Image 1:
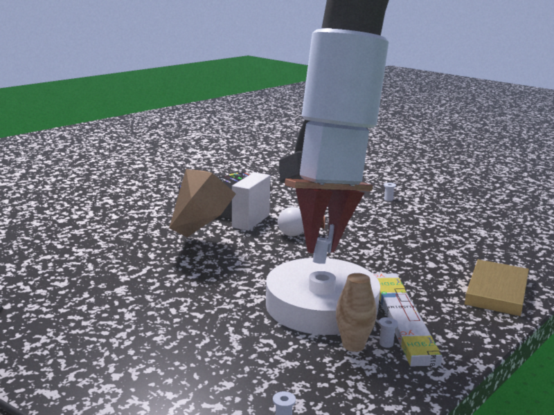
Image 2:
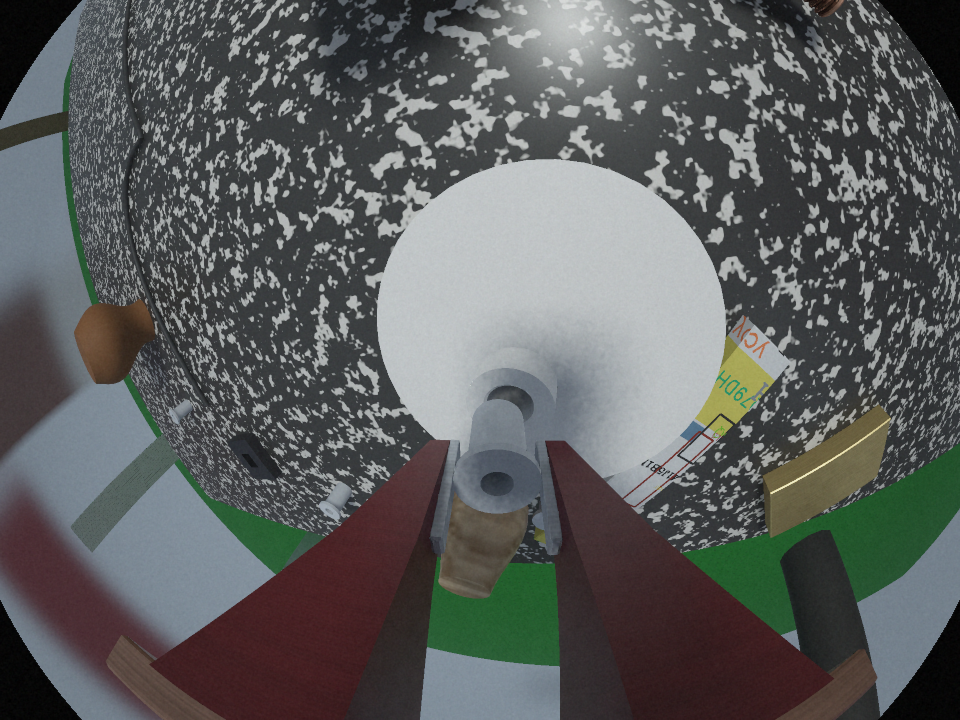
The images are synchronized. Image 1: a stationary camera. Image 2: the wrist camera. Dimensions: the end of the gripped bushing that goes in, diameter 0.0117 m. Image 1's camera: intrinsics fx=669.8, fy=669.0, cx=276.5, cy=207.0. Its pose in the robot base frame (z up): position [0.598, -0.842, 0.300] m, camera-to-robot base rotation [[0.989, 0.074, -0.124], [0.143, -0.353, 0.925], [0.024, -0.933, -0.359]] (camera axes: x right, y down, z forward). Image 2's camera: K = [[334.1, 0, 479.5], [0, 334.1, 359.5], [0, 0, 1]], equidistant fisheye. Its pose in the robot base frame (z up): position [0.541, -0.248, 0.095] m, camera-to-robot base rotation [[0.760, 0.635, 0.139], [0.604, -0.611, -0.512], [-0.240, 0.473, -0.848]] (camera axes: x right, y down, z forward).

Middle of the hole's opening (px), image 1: (322, 277)
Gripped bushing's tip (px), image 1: (319, 262)
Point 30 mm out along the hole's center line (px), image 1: (324, 246)
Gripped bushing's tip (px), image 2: (497, 421)
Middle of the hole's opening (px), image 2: (509, 407)
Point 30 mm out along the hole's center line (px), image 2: (483, 493)
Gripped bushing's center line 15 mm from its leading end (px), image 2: (497, 462)
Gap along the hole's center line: 12.7 mm
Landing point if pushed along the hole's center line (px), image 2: (507, 391)
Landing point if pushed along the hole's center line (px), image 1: (318, 274)
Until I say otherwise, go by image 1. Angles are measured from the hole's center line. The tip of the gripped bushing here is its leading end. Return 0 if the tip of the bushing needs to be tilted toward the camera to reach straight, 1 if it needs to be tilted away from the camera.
1
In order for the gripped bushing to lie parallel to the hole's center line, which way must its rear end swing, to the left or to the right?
Left
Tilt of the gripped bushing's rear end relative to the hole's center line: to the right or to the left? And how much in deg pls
Right, 5°
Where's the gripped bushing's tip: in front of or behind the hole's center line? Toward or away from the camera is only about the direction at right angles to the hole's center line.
Behind
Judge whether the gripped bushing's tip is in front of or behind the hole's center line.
Behind
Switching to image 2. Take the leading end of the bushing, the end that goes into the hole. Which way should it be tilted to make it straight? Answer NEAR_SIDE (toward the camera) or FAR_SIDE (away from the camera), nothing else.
NEAR_SIDE
